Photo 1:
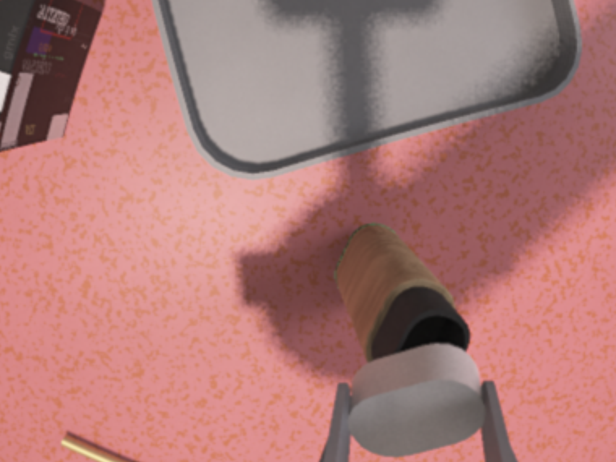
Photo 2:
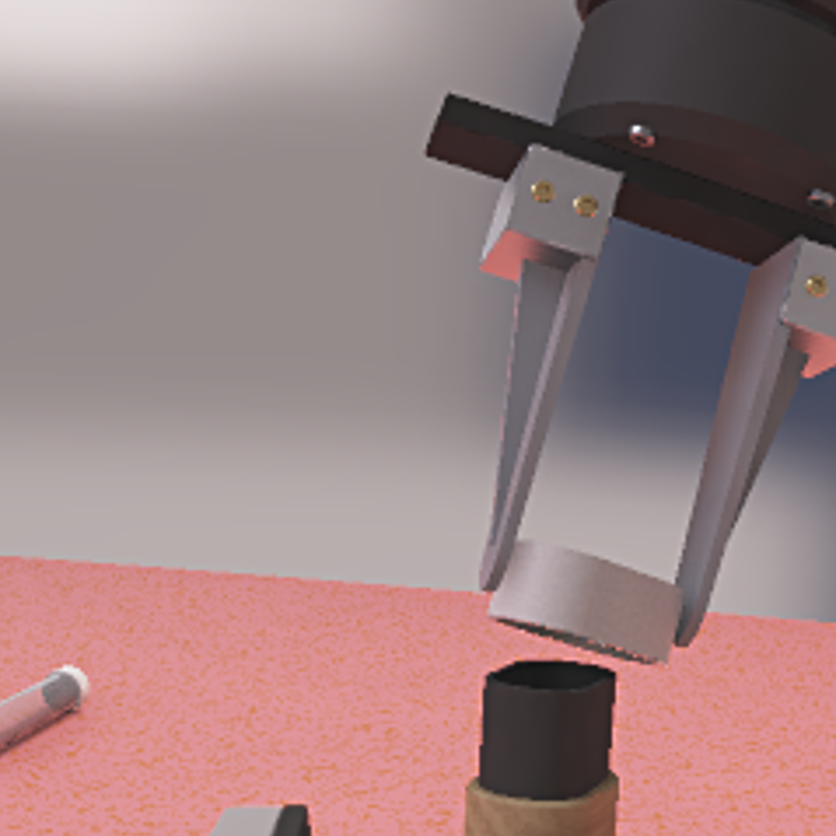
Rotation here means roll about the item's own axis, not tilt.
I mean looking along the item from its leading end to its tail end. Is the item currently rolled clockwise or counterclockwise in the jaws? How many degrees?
Clockwise, 20°
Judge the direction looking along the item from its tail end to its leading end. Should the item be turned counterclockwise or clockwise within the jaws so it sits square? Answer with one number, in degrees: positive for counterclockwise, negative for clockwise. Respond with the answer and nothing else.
-20
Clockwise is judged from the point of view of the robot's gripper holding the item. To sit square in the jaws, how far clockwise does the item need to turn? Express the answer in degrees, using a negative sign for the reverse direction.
20
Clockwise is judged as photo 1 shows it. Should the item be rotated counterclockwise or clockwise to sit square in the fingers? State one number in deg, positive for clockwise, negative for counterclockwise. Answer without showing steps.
20
